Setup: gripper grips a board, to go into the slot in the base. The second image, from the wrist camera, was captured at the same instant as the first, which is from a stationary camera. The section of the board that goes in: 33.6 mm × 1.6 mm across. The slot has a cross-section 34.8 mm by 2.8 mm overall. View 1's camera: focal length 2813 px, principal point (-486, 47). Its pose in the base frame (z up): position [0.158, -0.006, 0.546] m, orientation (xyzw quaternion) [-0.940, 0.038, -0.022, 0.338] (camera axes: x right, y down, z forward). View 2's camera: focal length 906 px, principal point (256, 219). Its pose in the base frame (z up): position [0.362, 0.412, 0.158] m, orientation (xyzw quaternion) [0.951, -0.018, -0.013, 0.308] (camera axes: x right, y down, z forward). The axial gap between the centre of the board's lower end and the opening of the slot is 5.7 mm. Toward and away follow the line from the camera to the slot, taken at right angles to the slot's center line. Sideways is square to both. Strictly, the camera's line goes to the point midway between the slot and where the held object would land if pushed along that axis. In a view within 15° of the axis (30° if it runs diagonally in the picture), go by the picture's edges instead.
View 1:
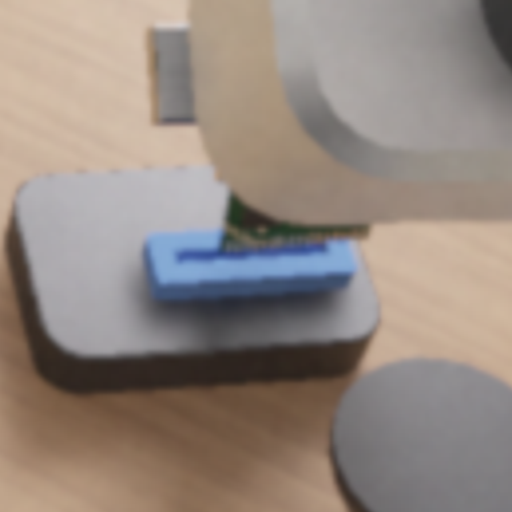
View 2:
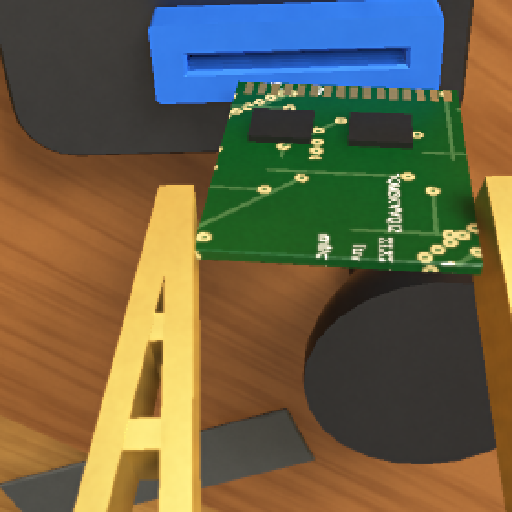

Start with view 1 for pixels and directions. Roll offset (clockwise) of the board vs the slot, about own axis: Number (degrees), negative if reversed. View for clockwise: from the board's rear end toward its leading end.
1

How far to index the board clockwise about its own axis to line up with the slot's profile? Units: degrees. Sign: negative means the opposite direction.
-1
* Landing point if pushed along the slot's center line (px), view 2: (343, 73)
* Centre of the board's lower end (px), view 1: (292, 243)
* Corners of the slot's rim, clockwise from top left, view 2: (186, 57), (407, 49), (406, 65), (187, 72)
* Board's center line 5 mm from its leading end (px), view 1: (295, 231)
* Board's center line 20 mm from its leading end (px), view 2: (341, 158)
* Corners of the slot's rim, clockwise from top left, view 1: (175, 251), (324, 242), (328, 252), (178, 261)
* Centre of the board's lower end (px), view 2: (346, 89)
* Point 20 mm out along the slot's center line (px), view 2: (299, 124)
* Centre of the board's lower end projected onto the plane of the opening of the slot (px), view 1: (286, 258)

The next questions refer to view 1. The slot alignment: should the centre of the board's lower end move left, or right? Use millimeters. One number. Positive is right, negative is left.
-7.7

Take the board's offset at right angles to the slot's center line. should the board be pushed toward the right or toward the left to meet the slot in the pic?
toward the left

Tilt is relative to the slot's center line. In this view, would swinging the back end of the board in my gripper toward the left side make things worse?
Yes
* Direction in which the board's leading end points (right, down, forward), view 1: [0.08, 0.63, 0.77]
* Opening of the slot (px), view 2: (296, 61)
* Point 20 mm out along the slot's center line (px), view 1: (271, 200)
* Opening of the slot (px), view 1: (251, 252)

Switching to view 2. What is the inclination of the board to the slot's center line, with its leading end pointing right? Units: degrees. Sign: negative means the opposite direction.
6

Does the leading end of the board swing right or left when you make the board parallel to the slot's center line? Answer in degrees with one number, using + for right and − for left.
-6
